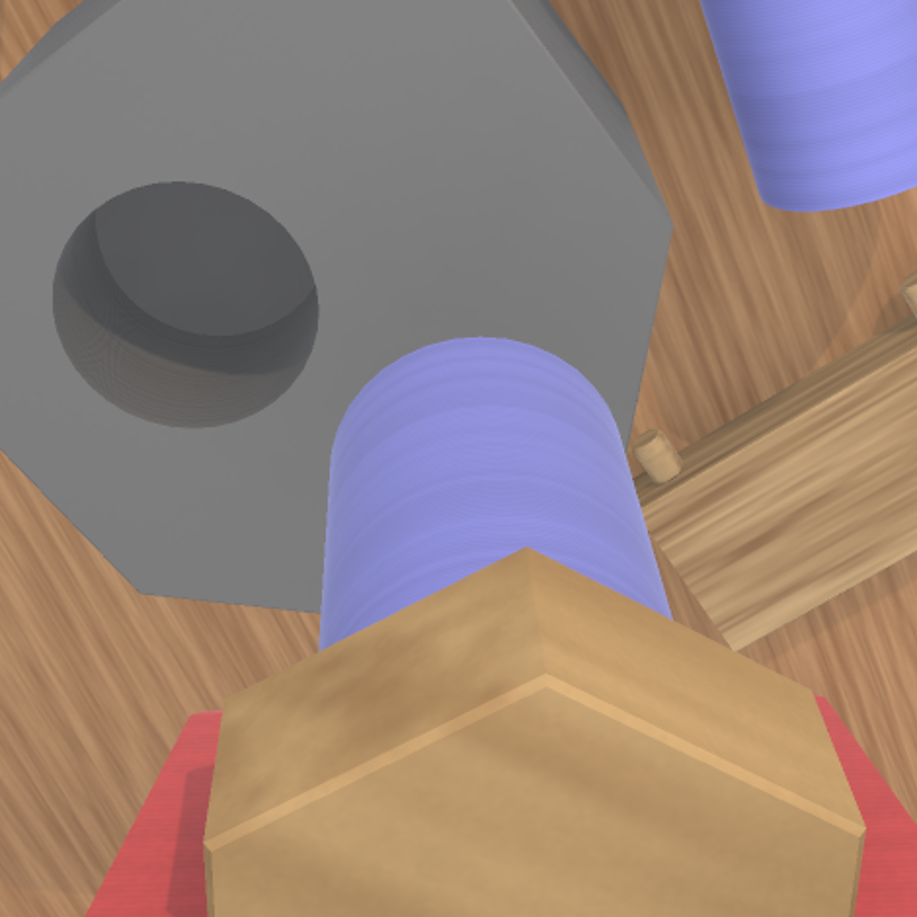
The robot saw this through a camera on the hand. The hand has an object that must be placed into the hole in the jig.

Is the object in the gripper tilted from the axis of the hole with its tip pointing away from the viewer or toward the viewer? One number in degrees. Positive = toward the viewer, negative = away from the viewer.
0

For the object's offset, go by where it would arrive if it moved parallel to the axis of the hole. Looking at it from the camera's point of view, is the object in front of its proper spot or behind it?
behind

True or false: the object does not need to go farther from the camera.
True

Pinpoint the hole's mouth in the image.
(186, 308)

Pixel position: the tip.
(477, 472)

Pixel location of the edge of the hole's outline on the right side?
(317, 325)

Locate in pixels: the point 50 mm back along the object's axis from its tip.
(510, 778)

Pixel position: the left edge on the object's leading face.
(331, 456)

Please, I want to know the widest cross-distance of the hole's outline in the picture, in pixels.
269 px

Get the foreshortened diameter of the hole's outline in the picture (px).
243 px

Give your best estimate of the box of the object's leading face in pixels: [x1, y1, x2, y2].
[331, 338, 622, 598]

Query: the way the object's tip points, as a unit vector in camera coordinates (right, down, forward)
[-0.07, -0.41, 0.91]

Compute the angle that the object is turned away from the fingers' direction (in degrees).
2 degrees

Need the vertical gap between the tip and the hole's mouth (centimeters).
2.98 cm

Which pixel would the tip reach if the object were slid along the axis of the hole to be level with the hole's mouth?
(469, 357)
